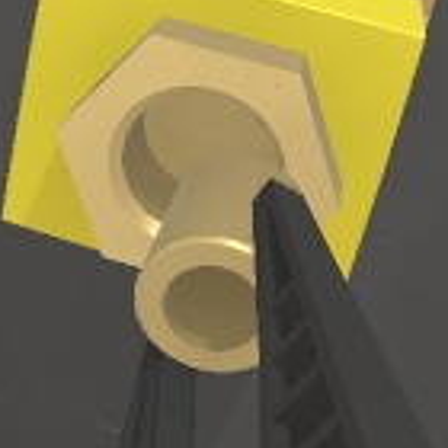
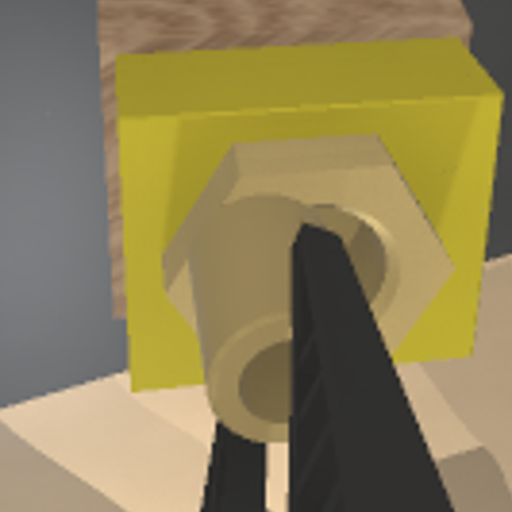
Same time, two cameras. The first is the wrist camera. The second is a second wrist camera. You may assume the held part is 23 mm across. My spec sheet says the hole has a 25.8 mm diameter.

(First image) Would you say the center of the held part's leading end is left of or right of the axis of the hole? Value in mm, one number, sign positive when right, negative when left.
9.4
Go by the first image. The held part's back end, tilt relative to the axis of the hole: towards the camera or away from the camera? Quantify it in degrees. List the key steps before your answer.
Leading end at [240, 218]
20 mm back along its center line: [221, 280]
If it were straight, that would be at [221, 280]
The difference has a component of 0.0 px towards the camera
At about 5.7 px/mm, that's 0.0 / 5.7 = 0.0 mm
Its back end leans asin(0.0 / 20) = 0° that way
So: 0°
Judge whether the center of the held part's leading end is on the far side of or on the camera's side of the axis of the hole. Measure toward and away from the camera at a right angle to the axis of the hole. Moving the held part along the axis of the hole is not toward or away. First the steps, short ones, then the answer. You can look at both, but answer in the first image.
The first image: leading end at [240, 218], hole at [195, 171]
The second image: leading end at [260, 255], hole at [313, 281]
Let g be the gap along the axis, d the offset away from the first image's camera, and s the offset to the right in the first image
s ≈ 9.4 mm
In the first image it looks 4.4 mm out along the axis: 0.45 g + 0.89 d - 0.06 s = 4.4
In the second image it looks -6.4 mm out along the axis: 0.63 g - 0.72 d - 0.27 s = -6.4
Solving: g = 0.2 mm, d = 5.5 mm
So: far side
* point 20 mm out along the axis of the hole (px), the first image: [171, 228]
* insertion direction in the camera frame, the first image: [0.15, -0.23, 0.96]
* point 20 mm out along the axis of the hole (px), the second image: [340, 367]
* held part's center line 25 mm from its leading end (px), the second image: [287, 365]
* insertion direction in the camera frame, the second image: [-0.17, -0.39, 0.91]
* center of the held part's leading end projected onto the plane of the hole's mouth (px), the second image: [259, 255]
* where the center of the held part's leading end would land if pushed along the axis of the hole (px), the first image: [240, 218]
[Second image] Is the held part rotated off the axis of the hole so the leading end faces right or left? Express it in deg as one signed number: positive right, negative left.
0
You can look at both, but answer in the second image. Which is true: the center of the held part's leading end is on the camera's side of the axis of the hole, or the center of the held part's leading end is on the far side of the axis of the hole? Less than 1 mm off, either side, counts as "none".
camera's side
